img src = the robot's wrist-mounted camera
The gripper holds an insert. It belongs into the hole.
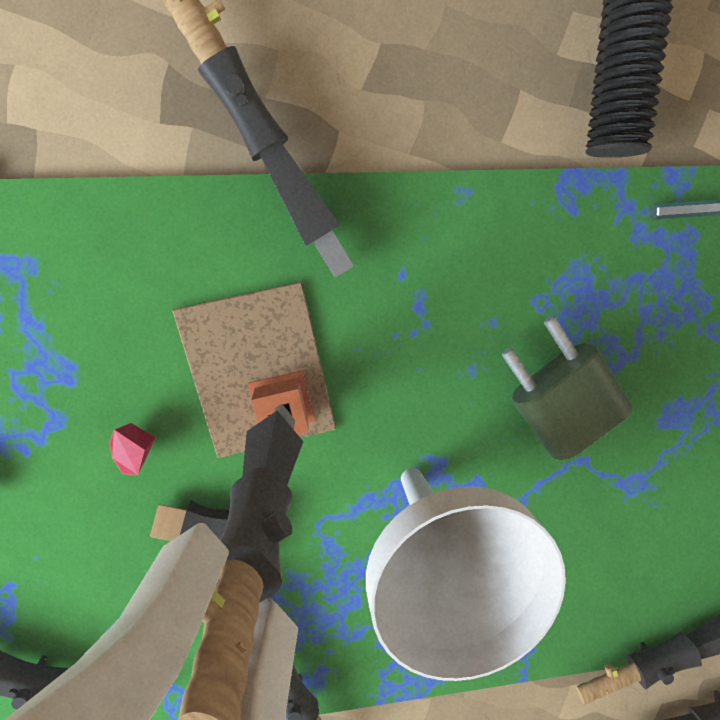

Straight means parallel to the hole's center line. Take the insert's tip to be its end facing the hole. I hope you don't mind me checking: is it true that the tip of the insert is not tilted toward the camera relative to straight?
No

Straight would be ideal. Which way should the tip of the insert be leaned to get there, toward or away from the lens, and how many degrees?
Away from the lens, 5°

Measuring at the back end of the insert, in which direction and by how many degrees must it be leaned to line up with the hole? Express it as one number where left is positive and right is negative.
-3°

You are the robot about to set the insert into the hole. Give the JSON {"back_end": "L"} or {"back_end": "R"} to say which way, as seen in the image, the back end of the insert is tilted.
{"back_end": "L"}

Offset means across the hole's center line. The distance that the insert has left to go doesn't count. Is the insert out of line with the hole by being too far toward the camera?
Yes

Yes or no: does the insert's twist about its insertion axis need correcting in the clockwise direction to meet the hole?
Yes

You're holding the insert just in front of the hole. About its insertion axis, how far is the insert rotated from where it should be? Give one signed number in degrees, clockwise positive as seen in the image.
-23°
